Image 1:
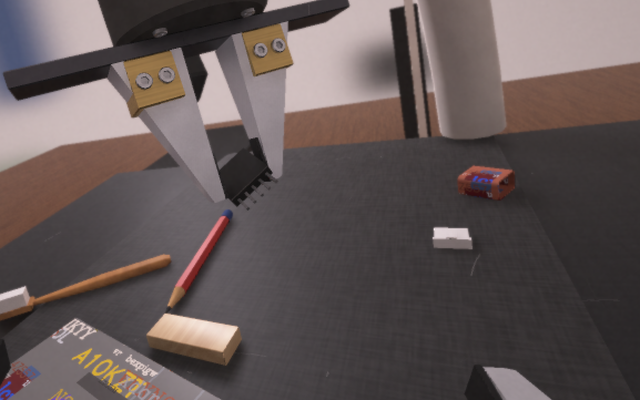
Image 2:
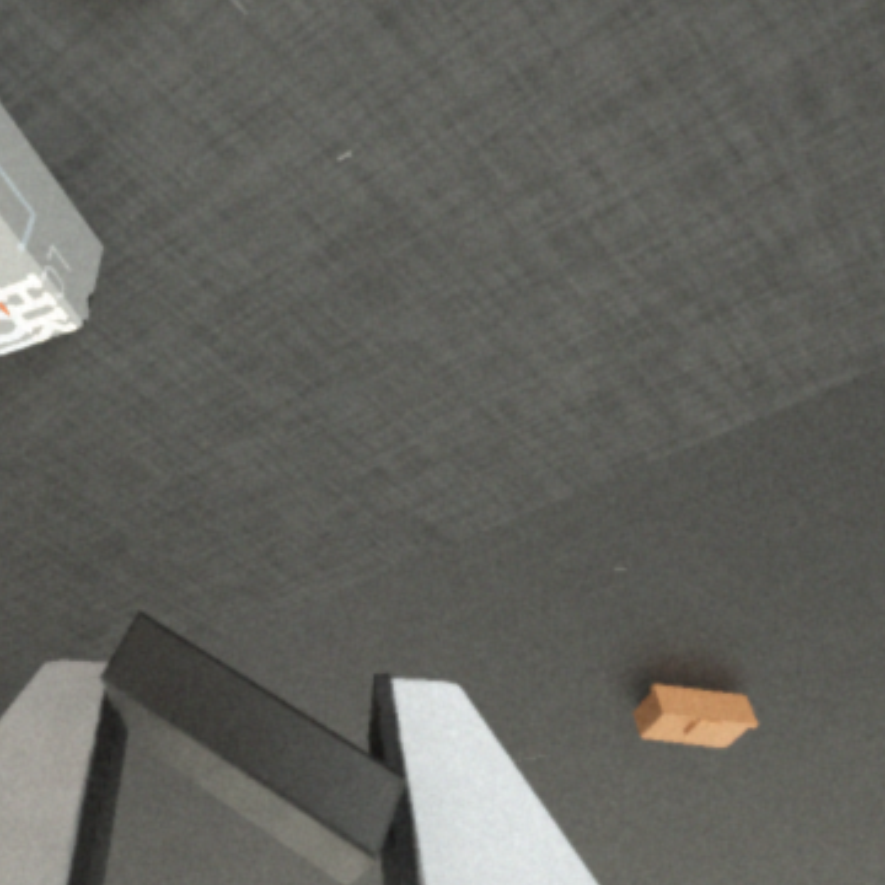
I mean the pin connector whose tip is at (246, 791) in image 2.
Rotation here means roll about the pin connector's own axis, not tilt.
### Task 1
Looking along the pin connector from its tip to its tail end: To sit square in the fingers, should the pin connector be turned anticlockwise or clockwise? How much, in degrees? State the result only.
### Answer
Clockwise, 27°
